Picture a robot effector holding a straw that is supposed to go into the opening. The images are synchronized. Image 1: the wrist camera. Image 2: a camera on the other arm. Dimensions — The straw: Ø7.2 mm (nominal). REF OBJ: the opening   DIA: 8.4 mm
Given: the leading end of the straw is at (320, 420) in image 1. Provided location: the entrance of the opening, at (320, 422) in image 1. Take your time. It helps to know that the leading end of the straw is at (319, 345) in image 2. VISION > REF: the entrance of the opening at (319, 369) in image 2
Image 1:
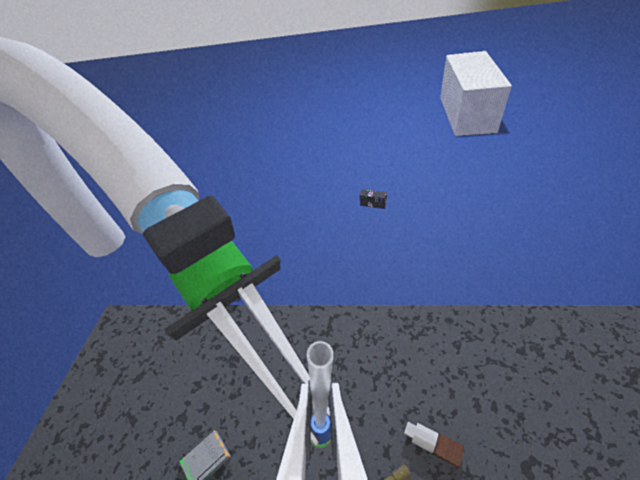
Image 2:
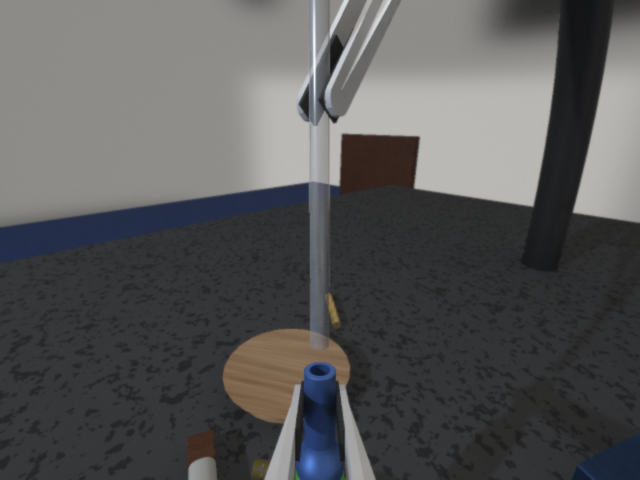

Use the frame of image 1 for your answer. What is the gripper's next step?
It's lined up and straight, so push it straight in.

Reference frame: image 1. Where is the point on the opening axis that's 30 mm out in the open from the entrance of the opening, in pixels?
(320, 416)

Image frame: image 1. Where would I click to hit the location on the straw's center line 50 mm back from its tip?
(320, 408)

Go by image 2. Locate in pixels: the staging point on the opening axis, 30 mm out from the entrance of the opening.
(319, 298)

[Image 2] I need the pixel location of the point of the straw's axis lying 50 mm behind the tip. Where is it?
(319, 219)

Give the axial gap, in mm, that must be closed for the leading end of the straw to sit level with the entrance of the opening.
10.4 mm

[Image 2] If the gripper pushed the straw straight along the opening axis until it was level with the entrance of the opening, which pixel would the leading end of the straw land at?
(319, 369)

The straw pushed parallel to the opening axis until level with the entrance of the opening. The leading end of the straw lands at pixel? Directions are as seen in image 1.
(320, 422)
